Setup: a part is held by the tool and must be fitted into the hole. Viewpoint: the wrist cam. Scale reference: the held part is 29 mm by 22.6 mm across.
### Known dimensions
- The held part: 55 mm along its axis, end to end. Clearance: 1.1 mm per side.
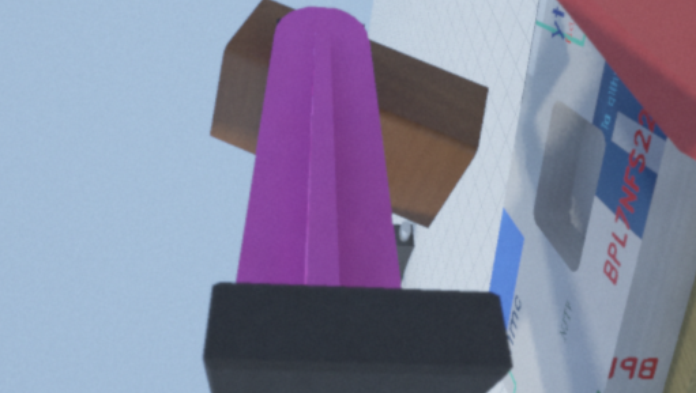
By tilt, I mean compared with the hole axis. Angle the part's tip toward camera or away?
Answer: away
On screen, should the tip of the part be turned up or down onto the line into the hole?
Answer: up
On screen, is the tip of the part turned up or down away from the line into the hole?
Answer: down
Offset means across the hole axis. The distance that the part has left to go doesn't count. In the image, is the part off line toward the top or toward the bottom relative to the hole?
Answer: Toward the top
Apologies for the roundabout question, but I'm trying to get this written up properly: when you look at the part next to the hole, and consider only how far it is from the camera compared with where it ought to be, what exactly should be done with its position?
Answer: Move it closer to the camera
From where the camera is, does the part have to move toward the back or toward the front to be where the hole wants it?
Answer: front
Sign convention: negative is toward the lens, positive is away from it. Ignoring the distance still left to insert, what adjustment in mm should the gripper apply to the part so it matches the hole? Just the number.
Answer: -7
